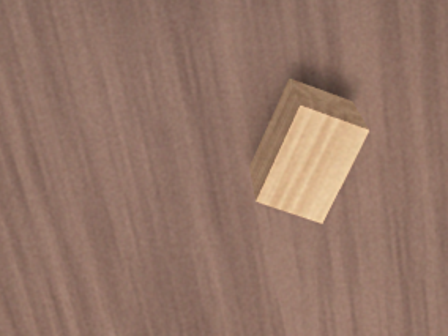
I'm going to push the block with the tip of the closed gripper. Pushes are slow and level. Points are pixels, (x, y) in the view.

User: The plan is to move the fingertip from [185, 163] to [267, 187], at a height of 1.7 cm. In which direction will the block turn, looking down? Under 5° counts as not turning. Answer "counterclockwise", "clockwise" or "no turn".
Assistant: counterclockwise
